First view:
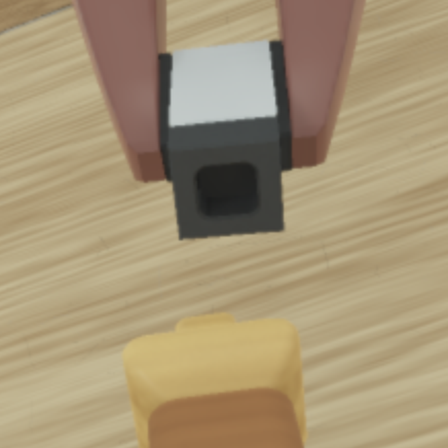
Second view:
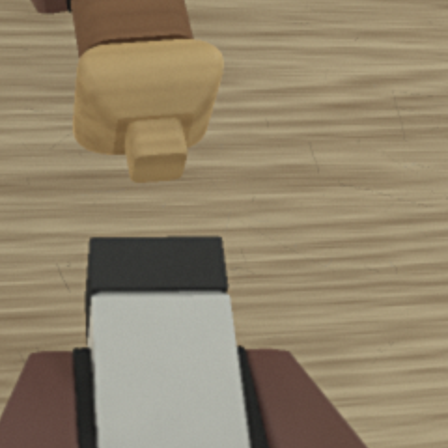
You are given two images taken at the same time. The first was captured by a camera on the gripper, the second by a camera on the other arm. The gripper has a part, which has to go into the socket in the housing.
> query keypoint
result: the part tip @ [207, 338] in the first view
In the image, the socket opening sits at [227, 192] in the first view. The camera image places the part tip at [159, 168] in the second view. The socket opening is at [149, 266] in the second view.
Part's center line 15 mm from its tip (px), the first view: [219, 413]
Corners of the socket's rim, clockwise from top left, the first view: [195, 169], [255, 163], [258, 214], [200, 219]
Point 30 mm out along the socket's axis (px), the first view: [231, 327]
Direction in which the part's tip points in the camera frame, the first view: [0.00, -0.57, 0.82]
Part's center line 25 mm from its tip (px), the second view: [131, 26]
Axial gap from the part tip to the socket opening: 20.0 mm
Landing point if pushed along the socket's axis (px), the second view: [171, 301]
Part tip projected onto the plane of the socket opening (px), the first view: [207, 250]
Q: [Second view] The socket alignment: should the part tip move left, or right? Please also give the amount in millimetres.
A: Left, 2.3 mm
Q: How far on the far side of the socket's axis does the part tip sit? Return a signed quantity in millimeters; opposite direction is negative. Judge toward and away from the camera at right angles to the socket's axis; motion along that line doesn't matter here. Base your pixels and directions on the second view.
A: 9.5
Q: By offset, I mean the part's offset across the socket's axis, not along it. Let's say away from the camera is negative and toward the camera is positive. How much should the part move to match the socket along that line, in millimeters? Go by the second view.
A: +9.5 mm
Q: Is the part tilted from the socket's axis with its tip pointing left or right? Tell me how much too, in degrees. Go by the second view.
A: Right, 5°
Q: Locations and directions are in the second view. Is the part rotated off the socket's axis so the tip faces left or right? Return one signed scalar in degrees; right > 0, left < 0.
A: 5
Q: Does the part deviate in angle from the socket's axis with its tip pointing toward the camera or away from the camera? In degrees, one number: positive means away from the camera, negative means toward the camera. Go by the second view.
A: 3
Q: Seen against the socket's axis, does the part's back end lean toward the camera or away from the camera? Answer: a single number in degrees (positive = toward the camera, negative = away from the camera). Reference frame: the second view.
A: 3
